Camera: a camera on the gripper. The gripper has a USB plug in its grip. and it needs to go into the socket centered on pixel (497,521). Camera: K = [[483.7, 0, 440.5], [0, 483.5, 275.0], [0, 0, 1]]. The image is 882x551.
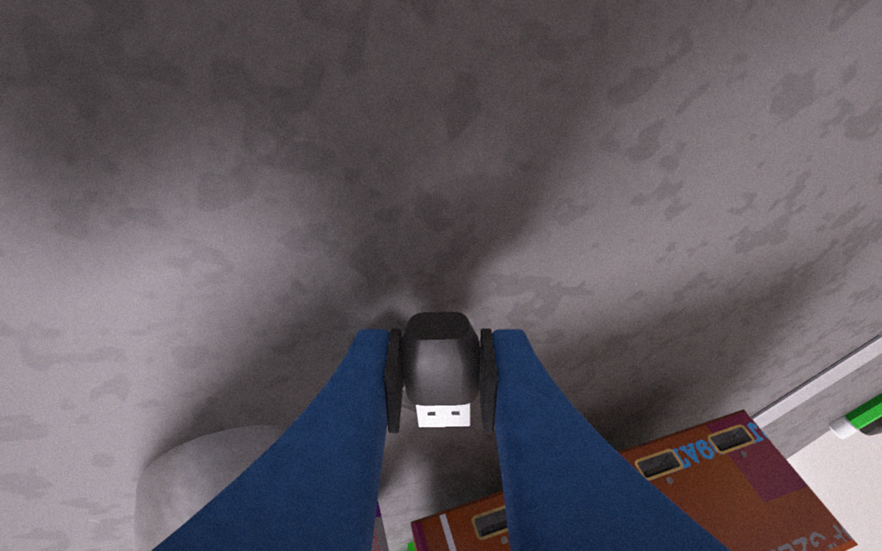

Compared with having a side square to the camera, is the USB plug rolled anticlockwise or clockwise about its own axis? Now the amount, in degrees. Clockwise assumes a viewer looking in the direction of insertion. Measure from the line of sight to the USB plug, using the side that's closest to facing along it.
Clockwise, 3 deg

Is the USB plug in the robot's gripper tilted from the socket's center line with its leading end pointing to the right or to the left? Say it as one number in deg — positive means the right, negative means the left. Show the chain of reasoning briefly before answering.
Leading end at (444, 418)
30 mm back along its center line: (438, 334)
If it were straight, that would be at (442, 338)
The difference has a component of 4.7 px to the left
At about 5.3 px/mm, that's 4.7 / 5.3 = 0.9 mm
Its back end leans asin(0.9 / 30) = 2° that way, so its leading end points to the right
=> 2

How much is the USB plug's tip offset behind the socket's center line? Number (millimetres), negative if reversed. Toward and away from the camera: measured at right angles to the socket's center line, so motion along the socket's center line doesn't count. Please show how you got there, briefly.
Leading end at (444, 418), socket at (497, 521)
Gap along the axis ≈ 49.9 mm
Pushed straight in, it lands at (446, 499)
Its miss has a component of 15.5 px away from the viewer
Scale that way ≈ 3.5 px/mm
Offset = 15.5 / 3.5 = 4.4 mm
=> 4.4

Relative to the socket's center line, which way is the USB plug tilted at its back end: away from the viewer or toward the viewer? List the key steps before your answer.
Leading end at (444, 418)
30 mm back along its center line: (438, 334)
If it were straight, that would be at (442, 338)
The difference has a component of 4.2 px away from the viewer
At about 4.28 px/mm, that's 4.2 / 4.28 = 1.0 mm
Its back end leans asin(1.0 / 30) = 2° that way, so its leading end points toward the viewer
=> Away

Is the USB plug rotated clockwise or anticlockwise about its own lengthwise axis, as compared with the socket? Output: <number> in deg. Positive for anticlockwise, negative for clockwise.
-18

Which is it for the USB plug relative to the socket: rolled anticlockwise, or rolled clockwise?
Clockwise

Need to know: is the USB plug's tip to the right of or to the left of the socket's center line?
Left

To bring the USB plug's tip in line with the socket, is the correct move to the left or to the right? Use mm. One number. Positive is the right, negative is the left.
15.7

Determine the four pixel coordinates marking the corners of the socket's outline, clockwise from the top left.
(473, 519), (513, 505), (520, 523), (480, 537)
